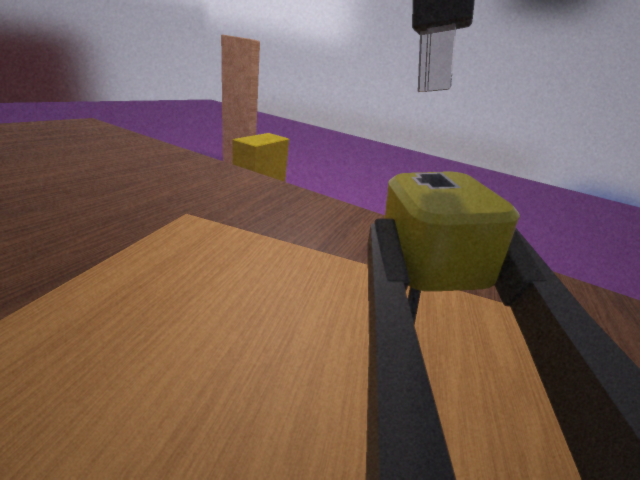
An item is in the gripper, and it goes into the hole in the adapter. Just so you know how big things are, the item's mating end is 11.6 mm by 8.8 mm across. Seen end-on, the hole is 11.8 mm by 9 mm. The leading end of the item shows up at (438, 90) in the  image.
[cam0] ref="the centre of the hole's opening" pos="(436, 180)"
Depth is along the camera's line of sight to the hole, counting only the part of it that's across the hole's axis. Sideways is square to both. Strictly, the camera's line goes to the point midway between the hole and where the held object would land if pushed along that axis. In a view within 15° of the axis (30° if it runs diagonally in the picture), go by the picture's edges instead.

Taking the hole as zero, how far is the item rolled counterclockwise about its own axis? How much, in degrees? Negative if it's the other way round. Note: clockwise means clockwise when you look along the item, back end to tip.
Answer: -26
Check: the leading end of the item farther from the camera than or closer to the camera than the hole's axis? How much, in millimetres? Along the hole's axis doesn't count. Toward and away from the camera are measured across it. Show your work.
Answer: Tip at (438, 90), hole at (436, 180)
Gap along the axis ≈ 23.8 mm
Pushed straight in, it lands at (424, 170)
Its miss has a component of 9.1 px farther from the camera
Scale that way ≈ 0.98 px/mm
Offset = 9.1 / 0.98 = 9.3 mm
Final answer: farther, 9.3 mm
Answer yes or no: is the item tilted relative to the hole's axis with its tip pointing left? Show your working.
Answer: Tip at (438, 90)
10 mm back along its center line: (441, 49)
If it were straight, that would be at (445, 49)
The difference has a component of 4.1 px left
At about 3.85 px/mm, that's 4.1 / 3.85 = 1.1 mm
Its back end leans asin(1.1 / 10) = 6° that way, so its tip points right
Final answer: no
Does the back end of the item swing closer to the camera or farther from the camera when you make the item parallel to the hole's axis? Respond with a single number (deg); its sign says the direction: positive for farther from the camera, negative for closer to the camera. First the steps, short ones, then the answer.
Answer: If it were straight, the item would be seen about 86° from end-on
It's seen about 89° from end-on
Its back end leans 89 - 86 = 3° farther from the camera, so its tip points closer to the camera
Final answer: -3
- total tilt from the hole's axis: 7°
